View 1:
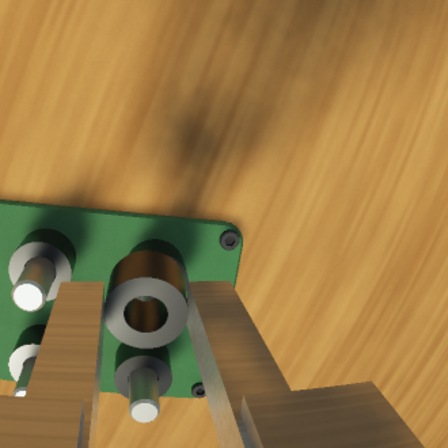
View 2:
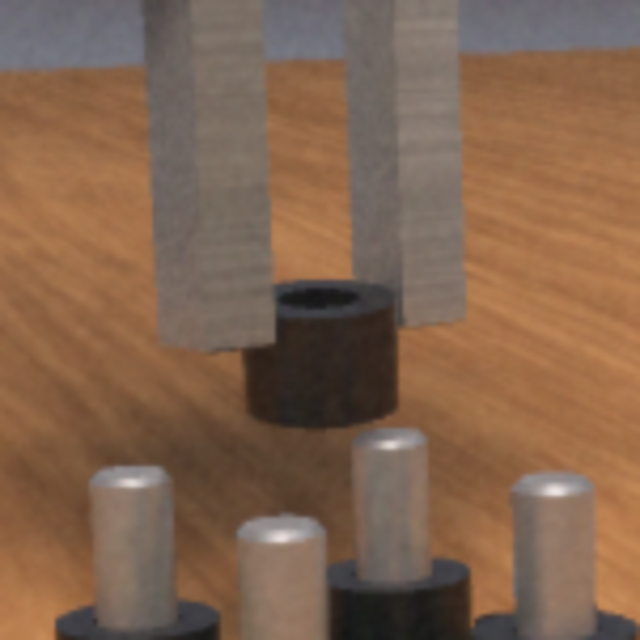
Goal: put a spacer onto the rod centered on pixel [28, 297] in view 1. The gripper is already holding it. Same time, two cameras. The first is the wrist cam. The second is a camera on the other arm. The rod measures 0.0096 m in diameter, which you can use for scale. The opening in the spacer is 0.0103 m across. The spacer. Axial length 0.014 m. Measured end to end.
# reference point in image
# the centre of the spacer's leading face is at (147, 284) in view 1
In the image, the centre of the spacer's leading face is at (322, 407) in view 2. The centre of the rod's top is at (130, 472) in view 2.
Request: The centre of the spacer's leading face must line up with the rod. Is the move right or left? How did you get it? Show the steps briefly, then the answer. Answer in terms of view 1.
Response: Leading end at (147, 284), rod at (28, 297)
Gap along the axis ≈ 2.8 mm
Pushed straight on, it lands at (146, 280)
Its miss has a component of 113.5 px right
Scale that way ≈ 3.78 px/mm
Offset = 113.5 / 3.78 = 30.0 mm
=> left
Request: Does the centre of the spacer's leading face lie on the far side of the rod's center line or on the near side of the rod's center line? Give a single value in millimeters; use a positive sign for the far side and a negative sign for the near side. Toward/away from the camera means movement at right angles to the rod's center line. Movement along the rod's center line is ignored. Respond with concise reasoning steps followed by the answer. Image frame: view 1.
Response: View 1: leading end at (147, 284), rod at (28, 297)
View 2: leading end at (322, 407), rod at (130, 472)
Let g be the gap along the axis, d the offset away from view 1's camera, and s the offset to the right in view 1
s ≈ 30.0 mm
In view 1 it looks -15.6 mm out along the axis: 0.47 g + 0.85 d - 0.22 s = -15.6
In view 2 it looks 7.0 mm out along the axis: 0.98 g - 0.19 d + 0.07 s = 7.0
Solving: g = 2.7 mm, d = -12.1 mm
=> -12.1
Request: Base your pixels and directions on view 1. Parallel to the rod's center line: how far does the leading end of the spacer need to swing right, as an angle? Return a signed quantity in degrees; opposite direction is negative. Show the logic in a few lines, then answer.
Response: Leading end at (147, 284)
10 mm back along its center line: (146, 304)
If it were straight, that would be at (148, 301)
The difference has a component of 1.5 px left
At about 4.18 px/mm, that's 1.5 / 4.18 = 0.4 mm
Its tail end leans asin(0.4 / 10) = 2° that way, so its leading end points right
=> -2
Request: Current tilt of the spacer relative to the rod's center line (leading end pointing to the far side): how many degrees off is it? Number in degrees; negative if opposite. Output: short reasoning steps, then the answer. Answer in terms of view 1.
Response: Leading end at (147, 284)
10 mm back along its center line: (146, 304)
If it were straight, that would be at (148, 301)
The difference has a component of 3.9 px to the far side
At about 3.8 px/mm, that's 3.9 / 3.8 = 1.0 mm
Its tail end leans asin(1.0 / 10) = 6° that way, so its leading end points to the near side
=> -6
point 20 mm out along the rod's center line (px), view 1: (11, 333)
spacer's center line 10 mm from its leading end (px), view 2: (319, 331)
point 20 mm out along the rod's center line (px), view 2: (122, 304)
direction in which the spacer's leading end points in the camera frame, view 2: [0.00, 0.96, 0.29]
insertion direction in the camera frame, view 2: [0.02, 0.98, 0.18]
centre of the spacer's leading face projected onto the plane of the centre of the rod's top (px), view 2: (322, 428)
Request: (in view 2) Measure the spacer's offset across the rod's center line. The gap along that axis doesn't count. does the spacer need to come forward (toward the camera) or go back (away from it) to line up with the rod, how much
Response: forward, 22.3 mm
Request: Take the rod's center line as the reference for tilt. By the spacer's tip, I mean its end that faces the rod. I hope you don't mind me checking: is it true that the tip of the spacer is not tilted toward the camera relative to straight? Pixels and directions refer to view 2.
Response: Yes
